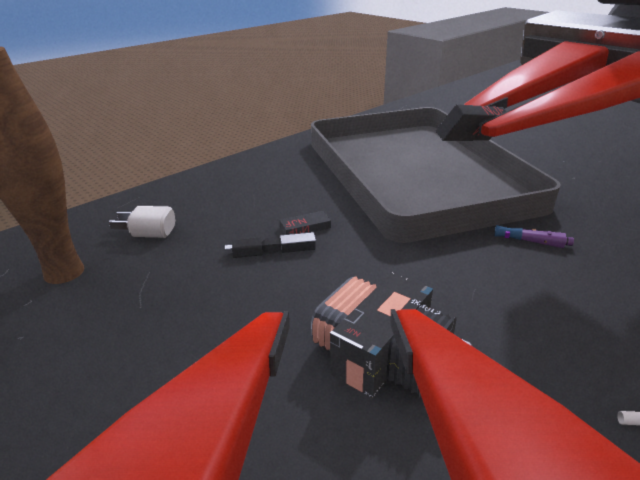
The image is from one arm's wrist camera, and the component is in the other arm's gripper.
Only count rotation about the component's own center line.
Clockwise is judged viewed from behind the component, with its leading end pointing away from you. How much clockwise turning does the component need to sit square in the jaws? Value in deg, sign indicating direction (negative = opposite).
+29.3

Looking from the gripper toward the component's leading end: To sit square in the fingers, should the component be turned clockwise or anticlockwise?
Clockwise

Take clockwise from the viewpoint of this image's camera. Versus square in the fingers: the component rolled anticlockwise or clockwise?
Clockwise

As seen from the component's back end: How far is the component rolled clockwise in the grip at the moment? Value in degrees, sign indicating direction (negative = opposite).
-29.3
